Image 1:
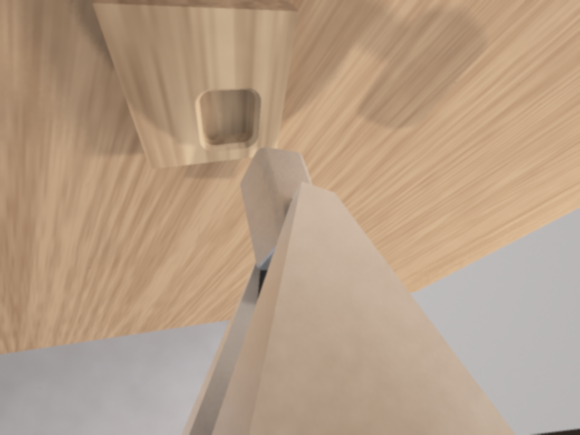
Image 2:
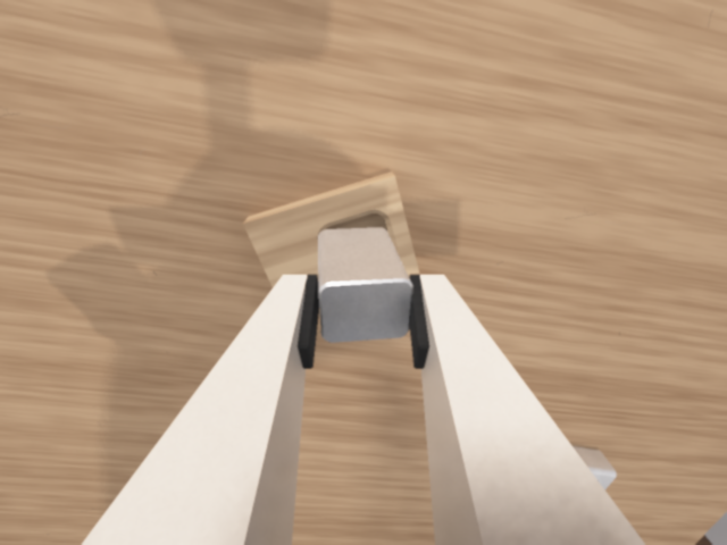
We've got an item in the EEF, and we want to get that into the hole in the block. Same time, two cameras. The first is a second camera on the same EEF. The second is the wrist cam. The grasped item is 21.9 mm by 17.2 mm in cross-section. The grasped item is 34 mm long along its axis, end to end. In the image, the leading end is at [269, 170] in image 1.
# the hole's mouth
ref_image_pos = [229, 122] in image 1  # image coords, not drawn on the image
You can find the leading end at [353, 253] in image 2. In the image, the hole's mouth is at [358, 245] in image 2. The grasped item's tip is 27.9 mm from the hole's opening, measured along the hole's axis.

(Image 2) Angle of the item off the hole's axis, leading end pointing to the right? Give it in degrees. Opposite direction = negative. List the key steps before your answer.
Leading end at [353, 253]
30 mm back along its center line: [364, 304]
If it were straight, that would be at [357, 300]
The difference has a component of 7.1 px to the right
At about 4.09 px/mm, that's 7.1 / 4.09 = 1.7 mm
Its rear end leans asin(1.7 / 30) = 3° that way, so its leading end points to the left
=> -3
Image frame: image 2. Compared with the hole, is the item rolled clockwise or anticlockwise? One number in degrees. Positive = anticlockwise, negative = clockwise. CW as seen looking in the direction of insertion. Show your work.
Across its leading end, its midline runs from [320, 254] to [385, 251]
Matched to the hole, that would run from [322, 262] to [384, 243]
So it's rolled about 17° clockwise
=> -17
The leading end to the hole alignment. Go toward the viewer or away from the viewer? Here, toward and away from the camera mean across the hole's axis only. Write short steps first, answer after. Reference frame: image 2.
Image 2: leading end at [353, 253], hole at [358, 245]
Image 1: leading end at [269, 170], hole at [229, 122]
Let g be the gap along the axis, d the offset away from image 2's camera, and s the offset to the right in image 2
s ≈ -2.0 mm
In image 2 it looks 2.3 mm out along the axis: 0.36 g + 0.93 d + 0.02 s = 2.3
In image 1 it looks 19.1 mm out along the axis: 0.64 g - 0.33 d + 0.7 s = 19.1
Solving: g = 27.8 mm, d = -8.2 mm
=> Away
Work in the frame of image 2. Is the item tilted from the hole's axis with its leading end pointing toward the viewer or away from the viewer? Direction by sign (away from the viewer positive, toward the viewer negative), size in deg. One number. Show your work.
Leading end at [353, 253]
30 mm back along its center line: [364, 304]
If it were straight, that would be at [357, 300]
The difference has a component of 5.5 px away from the viewer
At about 3.54 px/mm, that's 5.5 / 3.54 = 1.6 mm
Its rear end leans asin(1.6 / 30) = 3° that way, so its leading end points toward the viewer
=> -3
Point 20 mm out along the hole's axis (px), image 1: [241, 157]
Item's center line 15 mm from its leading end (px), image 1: [279, 204]
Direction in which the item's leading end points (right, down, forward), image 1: [-0.25, -0.85, 0.47]
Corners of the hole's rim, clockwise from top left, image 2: [319, 230], [382, 211], [395, 259], [336, 276]
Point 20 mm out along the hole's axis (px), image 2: [360, 266]
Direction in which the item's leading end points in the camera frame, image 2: [-0.12, -0.47, 0.88]
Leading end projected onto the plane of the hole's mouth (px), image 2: [351, 225]
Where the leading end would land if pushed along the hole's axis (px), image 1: [250, 120]
